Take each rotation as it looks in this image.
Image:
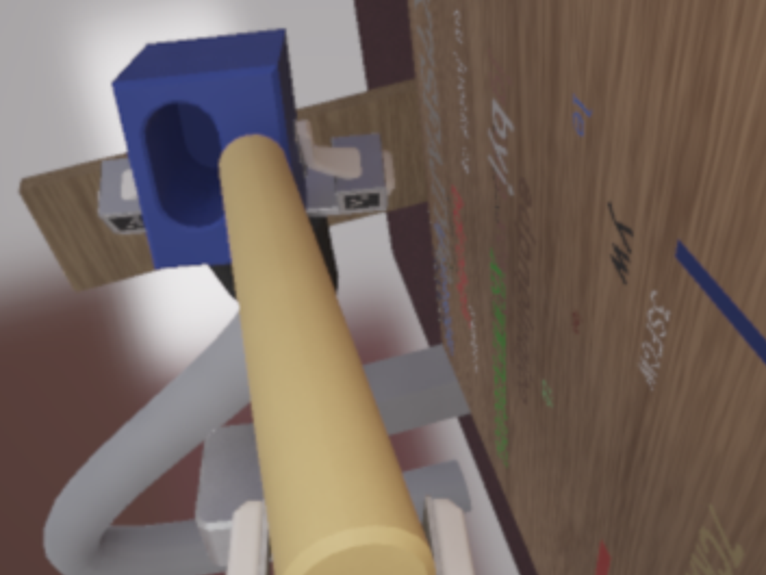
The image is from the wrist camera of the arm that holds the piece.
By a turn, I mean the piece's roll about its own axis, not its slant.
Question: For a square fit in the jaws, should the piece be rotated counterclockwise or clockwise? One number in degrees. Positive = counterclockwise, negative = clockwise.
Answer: -7

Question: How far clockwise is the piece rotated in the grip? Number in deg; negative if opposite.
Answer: -7
